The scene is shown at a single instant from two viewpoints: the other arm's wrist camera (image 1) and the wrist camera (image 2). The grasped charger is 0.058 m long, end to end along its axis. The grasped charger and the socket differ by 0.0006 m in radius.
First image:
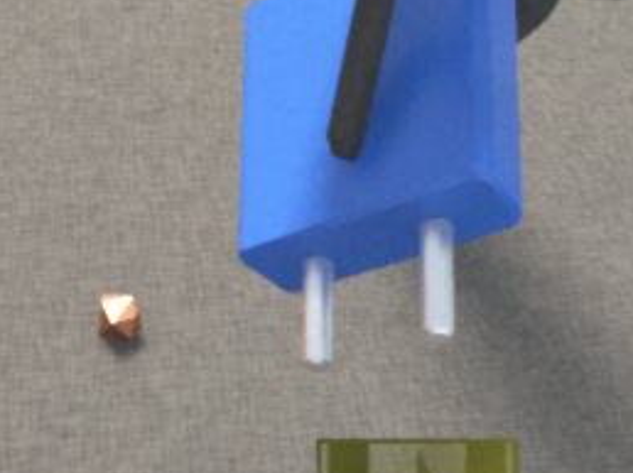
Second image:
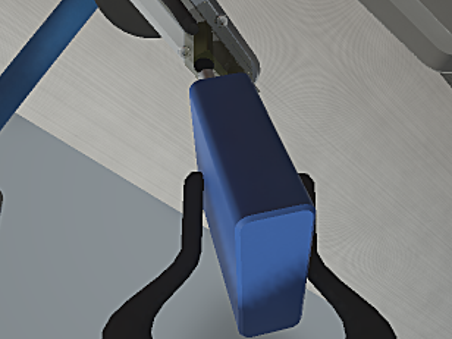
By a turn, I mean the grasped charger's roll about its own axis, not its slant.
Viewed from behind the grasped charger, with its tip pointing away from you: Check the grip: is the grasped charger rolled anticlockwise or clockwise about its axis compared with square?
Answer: anticlockwise
